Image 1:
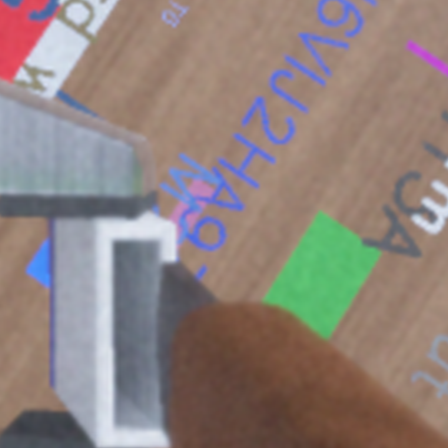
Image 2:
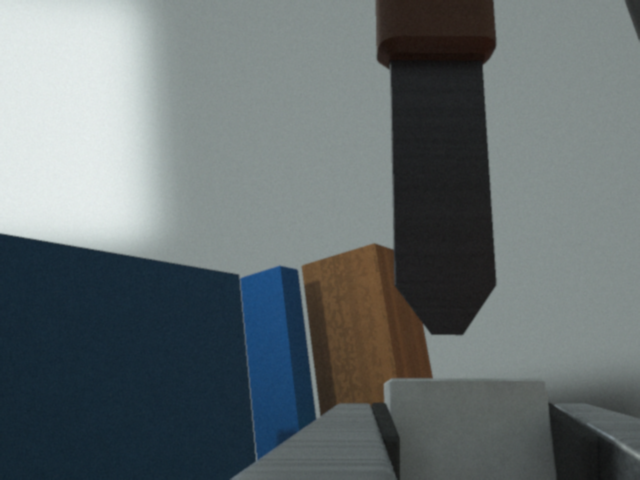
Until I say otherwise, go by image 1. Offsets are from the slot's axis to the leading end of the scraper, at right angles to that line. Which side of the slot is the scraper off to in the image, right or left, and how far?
Right, 1.0 mm

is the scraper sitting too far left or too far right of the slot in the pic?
too far right

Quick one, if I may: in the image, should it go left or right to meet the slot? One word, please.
left

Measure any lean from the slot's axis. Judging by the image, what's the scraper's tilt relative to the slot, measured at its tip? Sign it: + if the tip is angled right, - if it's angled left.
5°

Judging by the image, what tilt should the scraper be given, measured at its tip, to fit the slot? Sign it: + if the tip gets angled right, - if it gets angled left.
-5°

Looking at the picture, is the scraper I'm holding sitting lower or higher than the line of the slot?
higher

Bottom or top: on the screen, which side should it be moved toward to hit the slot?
bottom
